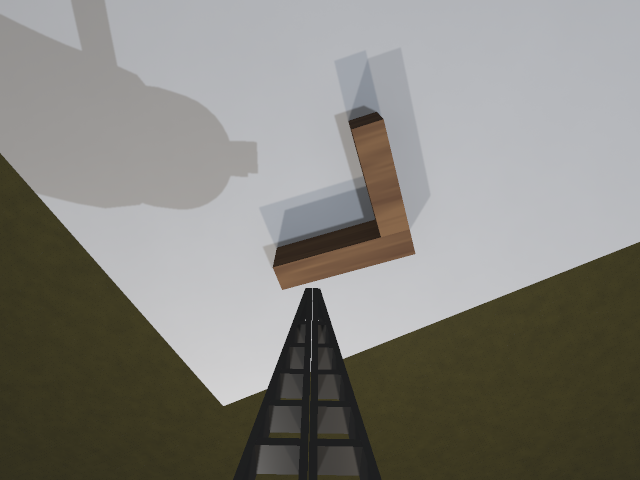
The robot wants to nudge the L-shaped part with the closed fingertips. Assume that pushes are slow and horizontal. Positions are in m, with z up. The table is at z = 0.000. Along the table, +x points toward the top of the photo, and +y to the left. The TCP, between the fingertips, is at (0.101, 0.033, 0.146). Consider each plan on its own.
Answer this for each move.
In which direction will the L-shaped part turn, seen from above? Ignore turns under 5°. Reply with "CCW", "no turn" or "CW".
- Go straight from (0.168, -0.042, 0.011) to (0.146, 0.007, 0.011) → CCW
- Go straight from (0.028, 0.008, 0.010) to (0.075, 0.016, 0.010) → CW
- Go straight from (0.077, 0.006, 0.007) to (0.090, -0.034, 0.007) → no turn
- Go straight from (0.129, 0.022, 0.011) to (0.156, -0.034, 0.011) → CW
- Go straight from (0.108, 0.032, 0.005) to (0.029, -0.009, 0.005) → CCW
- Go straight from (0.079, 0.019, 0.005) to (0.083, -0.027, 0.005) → no turn
